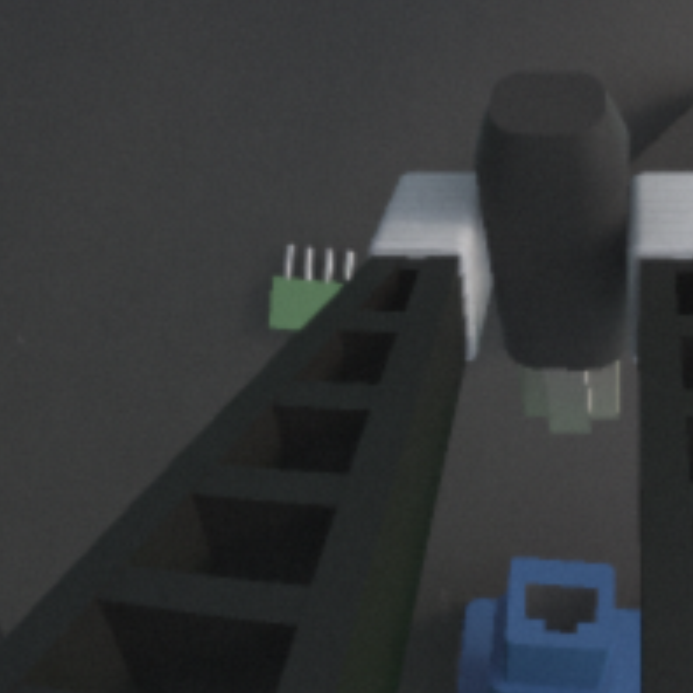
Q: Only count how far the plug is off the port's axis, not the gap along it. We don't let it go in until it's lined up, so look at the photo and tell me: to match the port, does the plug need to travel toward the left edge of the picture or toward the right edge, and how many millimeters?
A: Toward the right edge, 4 mm

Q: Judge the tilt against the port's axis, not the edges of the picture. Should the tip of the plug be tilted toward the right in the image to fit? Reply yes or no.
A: no

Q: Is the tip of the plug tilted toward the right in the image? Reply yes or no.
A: yes

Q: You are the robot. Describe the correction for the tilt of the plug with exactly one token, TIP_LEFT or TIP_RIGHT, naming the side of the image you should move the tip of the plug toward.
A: TIP_LEFT

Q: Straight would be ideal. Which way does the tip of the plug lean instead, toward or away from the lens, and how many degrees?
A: Away from the lens, 11.0°

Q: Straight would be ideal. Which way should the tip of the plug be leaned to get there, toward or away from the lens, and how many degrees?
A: Toward the lens, 11.0°
